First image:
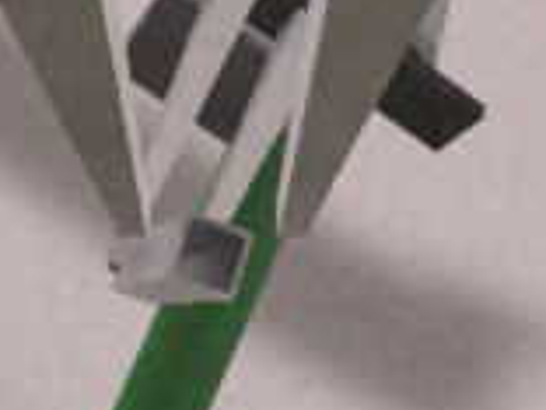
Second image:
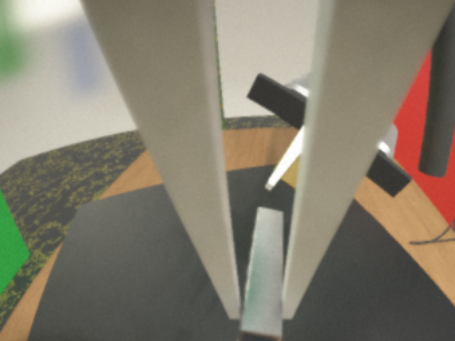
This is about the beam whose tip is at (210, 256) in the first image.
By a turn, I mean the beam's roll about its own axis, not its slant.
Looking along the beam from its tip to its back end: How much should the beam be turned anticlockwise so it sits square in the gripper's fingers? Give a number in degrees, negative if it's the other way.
-11
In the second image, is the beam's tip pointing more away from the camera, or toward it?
Away
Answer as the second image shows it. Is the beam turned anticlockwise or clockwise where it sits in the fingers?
Clockwise
